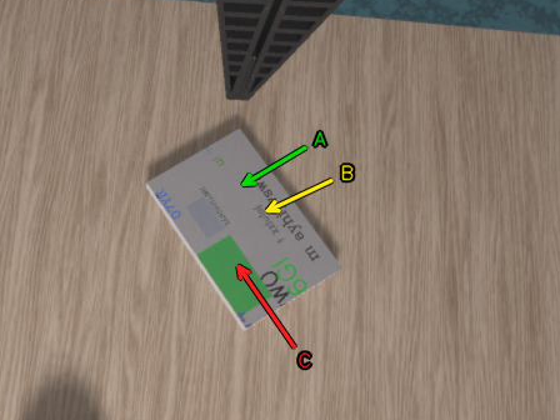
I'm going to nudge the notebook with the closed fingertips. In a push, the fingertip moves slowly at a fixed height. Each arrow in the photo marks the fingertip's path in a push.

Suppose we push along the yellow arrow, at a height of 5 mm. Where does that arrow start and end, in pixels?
From (331, 180) to (267, 210)

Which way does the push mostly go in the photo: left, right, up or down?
left

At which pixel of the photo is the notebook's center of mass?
(241, 226)

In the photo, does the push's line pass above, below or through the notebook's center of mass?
Through it

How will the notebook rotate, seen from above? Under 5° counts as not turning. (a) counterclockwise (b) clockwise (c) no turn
c
